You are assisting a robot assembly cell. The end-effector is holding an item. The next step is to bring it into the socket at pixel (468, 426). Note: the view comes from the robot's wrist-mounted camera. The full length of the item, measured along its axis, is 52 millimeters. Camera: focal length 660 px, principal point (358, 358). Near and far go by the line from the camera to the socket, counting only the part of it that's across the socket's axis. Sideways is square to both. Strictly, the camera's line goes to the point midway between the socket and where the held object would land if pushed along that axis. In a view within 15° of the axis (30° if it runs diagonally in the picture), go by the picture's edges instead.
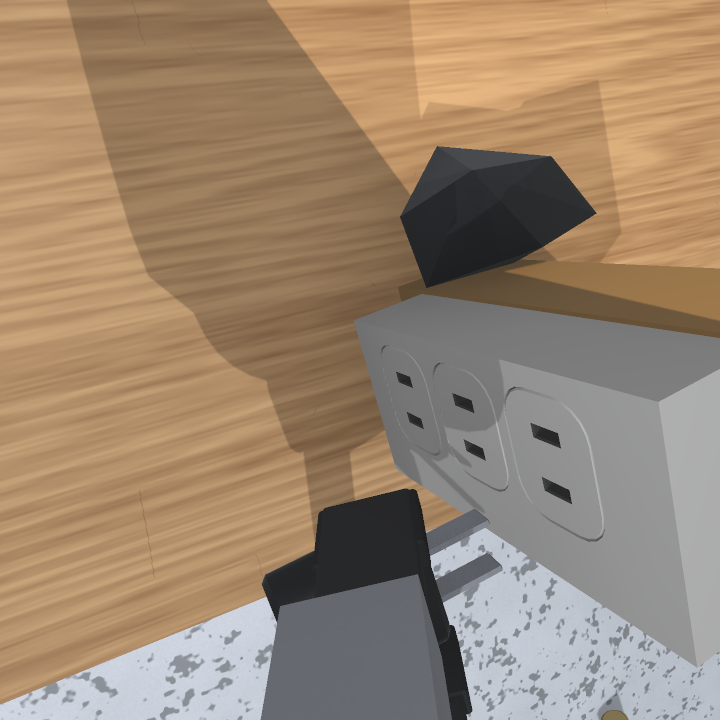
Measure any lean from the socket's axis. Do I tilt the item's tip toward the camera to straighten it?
No.

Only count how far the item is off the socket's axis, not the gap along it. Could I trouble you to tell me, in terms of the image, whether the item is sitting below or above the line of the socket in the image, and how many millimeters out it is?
Below, 25.1 mm

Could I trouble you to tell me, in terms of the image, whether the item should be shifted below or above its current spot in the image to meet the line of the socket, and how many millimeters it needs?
Above, 25.1 mm
